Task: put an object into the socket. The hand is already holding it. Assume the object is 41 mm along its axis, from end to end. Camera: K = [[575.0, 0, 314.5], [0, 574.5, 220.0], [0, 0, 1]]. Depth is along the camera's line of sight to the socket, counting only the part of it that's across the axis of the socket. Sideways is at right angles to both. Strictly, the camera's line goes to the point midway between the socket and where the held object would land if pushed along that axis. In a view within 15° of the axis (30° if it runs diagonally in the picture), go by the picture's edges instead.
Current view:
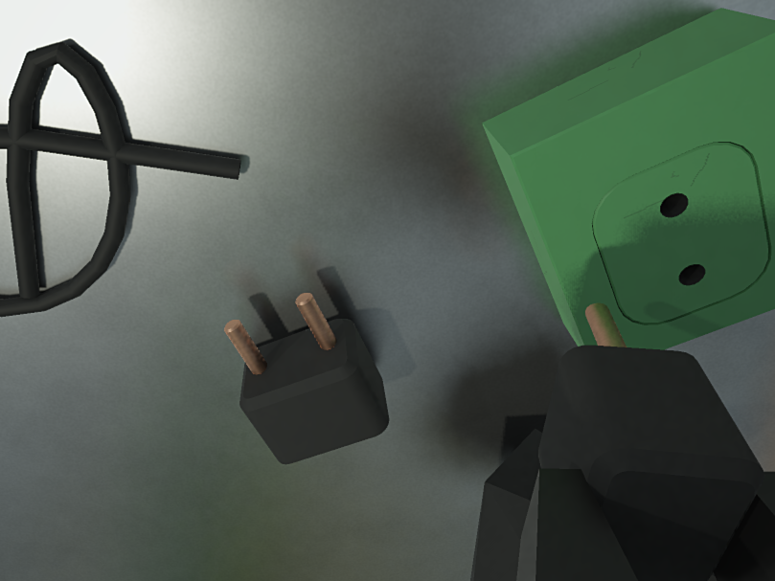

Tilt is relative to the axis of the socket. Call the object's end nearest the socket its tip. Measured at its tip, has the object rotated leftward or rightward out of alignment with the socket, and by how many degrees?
Rightward, 7.9°
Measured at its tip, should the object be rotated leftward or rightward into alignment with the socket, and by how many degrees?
Leftward, 7.9°
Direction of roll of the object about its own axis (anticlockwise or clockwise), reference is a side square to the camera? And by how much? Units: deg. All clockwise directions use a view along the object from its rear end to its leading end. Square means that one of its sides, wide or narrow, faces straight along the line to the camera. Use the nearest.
25.5° clockwise
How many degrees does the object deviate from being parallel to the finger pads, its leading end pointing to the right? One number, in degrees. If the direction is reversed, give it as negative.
+5.9
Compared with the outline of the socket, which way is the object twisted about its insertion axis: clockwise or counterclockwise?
It's twisted clockwise.
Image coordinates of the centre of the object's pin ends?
(586, 346)
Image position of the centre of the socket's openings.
(683, 241)
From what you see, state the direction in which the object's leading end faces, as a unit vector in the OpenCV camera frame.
[0.14, -0.50, 0.86]
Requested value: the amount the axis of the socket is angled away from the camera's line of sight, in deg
44.2
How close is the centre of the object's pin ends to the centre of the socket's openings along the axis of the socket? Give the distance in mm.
10.6 mm
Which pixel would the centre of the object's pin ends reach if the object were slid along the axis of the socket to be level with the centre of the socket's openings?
(566, 314)
